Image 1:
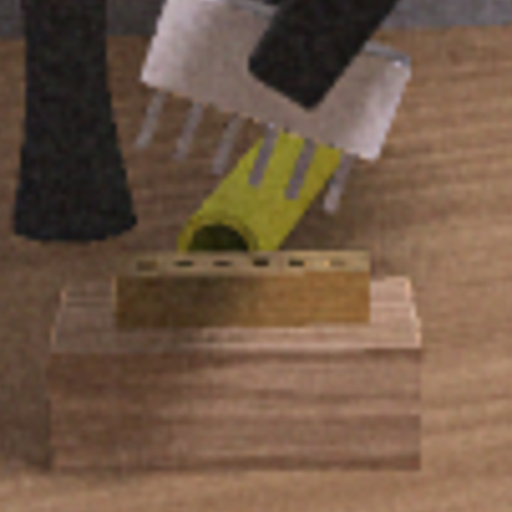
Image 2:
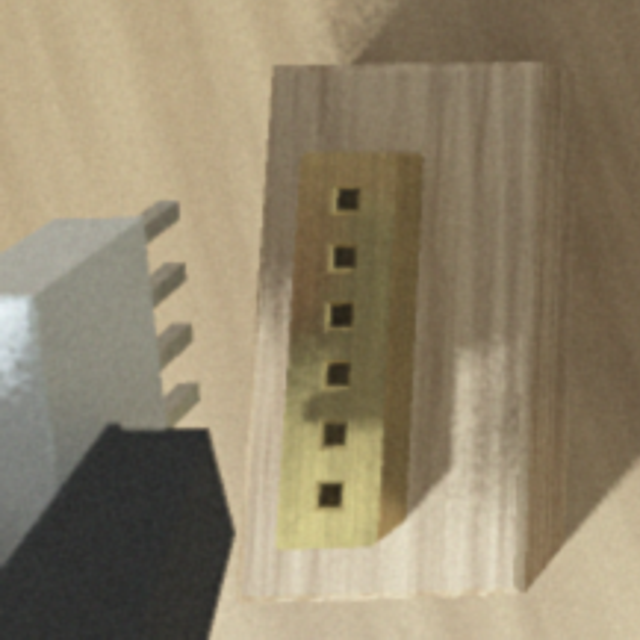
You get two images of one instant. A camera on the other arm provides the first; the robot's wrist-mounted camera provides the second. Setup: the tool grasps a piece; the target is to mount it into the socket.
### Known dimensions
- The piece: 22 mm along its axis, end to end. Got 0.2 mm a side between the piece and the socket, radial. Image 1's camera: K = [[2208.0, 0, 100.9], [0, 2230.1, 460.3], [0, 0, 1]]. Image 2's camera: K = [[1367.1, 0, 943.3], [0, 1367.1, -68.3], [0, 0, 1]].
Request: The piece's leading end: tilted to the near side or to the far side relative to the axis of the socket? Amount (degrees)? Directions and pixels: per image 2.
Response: 7° to the near side

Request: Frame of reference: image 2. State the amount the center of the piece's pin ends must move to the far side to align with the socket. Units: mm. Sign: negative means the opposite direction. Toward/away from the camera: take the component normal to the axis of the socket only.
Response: -6

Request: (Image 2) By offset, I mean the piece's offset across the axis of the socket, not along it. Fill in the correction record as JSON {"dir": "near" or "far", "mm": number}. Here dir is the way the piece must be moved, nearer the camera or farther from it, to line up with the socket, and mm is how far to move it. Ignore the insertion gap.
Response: {"dir": "near", "mm": 6}

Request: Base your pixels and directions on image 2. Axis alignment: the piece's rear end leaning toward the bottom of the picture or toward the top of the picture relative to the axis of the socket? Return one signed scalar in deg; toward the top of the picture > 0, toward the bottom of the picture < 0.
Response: -20

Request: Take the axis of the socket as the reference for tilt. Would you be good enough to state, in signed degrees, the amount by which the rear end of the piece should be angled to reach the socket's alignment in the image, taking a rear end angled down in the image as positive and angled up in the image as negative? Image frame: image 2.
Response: -20°
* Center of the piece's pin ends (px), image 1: (234, 178)
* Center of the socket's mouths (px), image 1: (241, 262)
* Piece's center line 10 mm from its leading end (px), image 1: (261, 106)
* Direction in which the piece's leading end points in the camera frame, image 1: [-0.31, 0.85, 0.43]
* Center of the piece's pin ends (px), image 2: (186, 361)
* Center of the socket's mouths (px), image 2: (337, 345)
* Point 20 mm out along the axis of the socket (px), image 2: (235, 378)
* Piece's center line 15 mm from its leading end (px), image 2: (74, 470)
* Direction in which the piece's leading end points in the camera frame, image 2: [-0.04, -0.18, 0.98]
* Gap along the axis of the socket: 14 mm
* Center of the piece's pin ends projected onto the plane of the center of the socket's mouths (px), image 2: (261, 340)
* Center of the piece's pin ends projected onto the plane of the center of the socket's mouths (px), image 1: (236, 279)
